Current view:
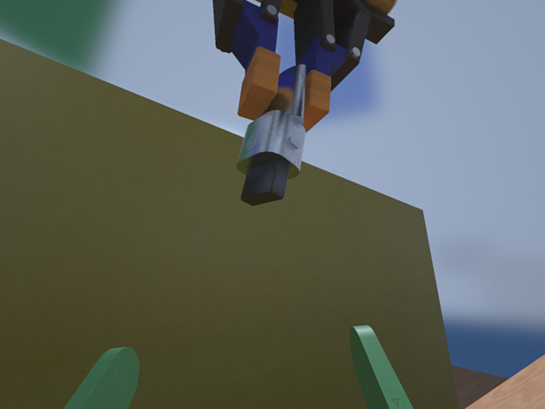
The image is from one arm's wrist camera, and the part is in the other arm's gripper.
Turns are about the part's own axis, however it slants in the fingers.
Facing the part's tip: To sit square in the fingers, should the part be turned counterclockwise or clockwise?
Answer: Counterclockwise
